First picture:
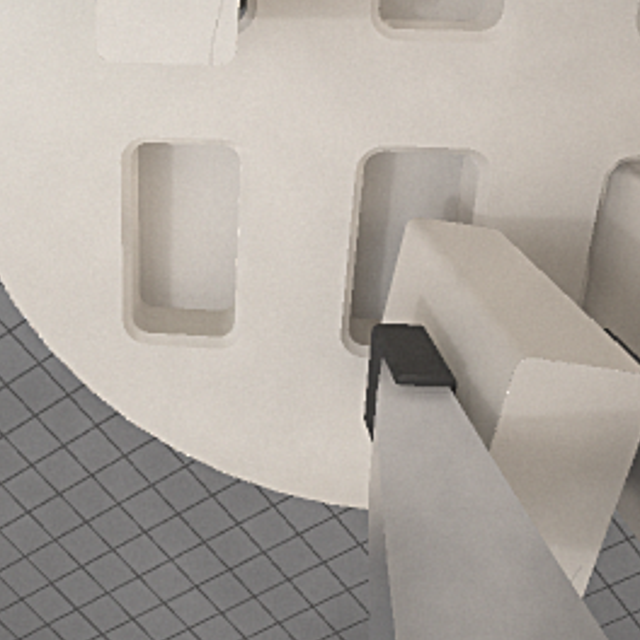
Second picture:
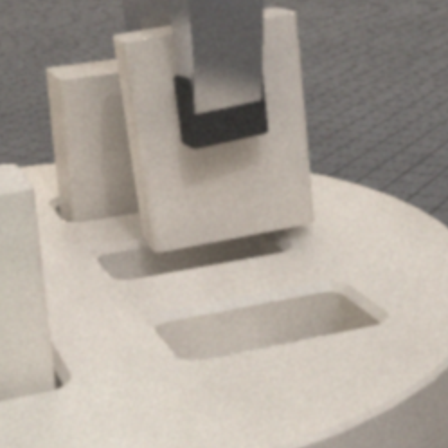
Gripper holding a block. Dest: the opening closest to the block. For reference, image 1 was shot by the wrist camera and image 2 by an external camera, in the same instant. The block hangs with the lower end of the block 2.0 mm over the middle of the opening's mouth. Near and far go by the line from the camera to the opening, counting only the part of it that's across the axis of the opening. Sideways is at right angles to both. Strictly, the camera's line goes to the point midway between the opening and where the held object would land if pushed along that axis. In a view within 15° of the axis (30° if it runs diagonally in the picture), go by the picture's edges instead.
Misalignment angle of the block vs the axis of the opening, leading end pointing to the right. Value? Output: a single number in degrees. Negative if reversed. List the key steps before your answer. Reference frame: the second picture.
Leading end at (226, 227)
10 mm back along its center line: (221, 187)
If it were straight, that would be at (225, 187)
The difference has a component of 3.6 px to the left
At about 4.25 px/mm, that's 3.6 / 4.25 = 0.8 mm
Its rear end leans asin(0.8 / 10) = 5° that way, so its leading end points to the right
=> 5

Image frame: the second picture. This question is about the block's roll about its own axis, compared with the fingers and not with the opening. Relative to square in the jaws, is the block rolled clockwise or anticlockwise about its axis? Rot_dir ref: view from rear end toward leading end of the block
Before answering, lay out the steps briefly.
Across its leading end, its midline runs from (147, 242) to (304, 212)
Square in the fingers, that would run from (150, 245) to (300, 210)
So it's rolled about 8° clockwise
=> Clockwise

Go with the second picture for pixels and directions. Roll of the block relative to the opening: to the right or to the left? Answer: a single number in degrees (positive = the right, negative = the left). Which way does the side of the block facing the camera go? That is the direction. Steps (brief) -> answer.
Across its leading end, its midline runs from (147, 242) to (304, 212)
Matched to the opening, that would run from (150, 245) to (300, 210)
So it's rolled about 8° to the left
=> -8

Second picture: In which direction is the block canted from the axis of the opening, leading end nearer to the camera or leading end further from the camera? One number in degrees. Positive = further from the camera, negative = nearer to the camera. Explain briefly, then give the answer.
If it were straight, the block would be seen about 71° from end-on
It's seen about 73° from end-on
Its rear end leans 73 - 71 = 2° further from the camera, so its leading end points nearer to the camera
=> -2

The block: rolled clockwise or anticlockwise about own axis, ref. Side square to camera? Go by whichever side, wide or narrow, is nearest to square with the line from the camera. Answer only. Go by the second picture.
Anticlockwise

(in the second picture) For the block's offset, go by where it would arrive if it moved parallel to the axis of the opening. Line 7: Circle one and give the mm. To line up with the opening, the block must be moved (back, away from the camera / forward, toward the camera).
Forward, toward the camera, 7.9 mm
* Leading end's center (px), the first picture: (431, 316)
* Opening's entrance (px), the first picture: (412, 258)
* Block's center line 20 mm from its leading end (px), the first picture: (469, 376)
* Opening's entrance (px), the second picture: (189, 248)
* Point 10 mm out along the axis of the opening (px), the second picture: (188, 208)
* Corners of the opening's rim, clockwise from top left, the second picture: (93, 249), (254, 221), (290, 248), (117, 279)
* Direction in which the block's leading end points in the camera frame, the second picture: [0.15, 0.92, 0.36]
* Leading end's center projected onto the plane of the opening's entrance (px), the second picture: (227, 235)
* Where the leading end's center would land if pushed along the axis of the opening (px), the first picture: (429, 311)

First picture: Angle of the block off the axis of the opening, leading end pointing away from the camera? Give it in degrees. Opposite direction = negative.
1

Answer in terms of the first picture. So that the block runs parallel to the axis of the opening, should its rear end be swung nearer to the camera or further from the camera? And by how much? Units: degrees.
Further, 1 degree
